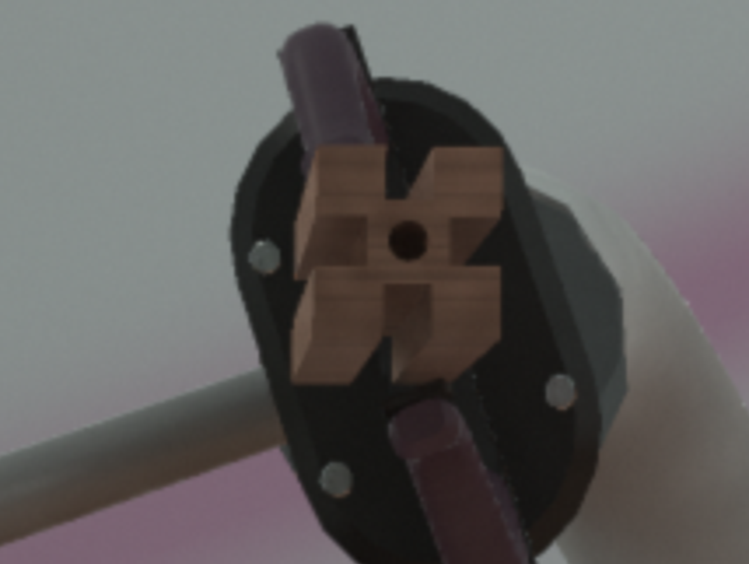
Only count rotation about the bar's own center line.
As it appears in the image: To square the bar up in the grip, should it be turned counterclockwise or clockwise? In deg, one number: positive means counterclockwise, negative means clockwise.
20
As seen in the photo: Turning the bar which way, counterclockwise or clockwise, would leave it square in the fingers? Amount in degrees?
counterclockwise, 20°
